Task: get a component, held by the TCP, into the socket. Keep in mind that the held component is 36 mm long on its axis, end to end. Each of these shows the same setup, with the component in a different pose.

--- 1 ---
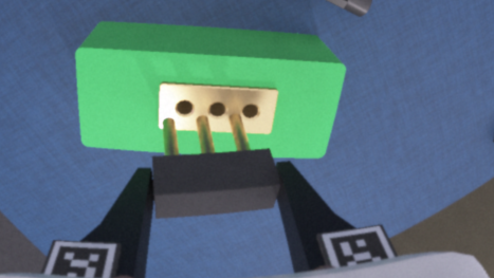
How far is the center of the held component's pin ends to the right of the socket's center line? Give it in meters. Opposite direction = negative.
-0.0059

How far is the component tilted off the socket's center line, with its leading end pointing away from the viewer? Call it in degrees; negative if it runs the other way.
-14.1

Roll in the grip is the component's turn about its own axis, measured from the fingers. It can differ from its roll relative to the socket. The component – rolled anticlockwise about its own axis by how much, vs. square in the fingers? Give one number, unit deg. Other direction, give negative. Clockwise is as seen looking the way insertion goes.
-4.7

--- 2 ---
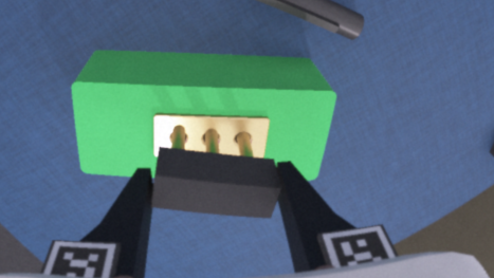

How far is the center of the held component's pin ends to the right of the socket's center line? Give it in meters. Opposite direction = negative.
+0.0003

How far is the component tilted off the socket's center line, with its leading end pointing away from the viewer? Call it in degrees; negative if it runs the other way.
0.0

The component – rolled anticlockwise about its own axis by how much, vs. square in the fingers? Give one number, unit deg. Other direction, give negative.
-11.0

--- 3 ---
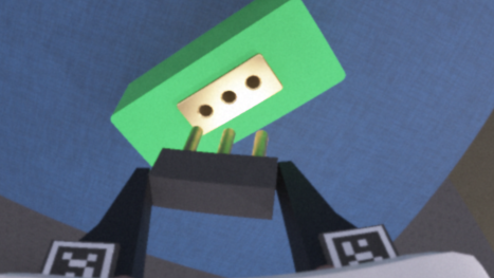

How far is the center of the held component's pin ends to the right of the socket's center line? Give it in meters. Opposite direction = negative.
+0.0004

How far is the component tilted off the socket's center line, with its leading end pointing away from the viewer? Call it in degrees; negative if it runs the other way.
-0.5

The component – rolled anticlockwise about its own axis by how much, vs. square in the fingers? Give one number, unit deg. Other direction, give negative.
+0.1
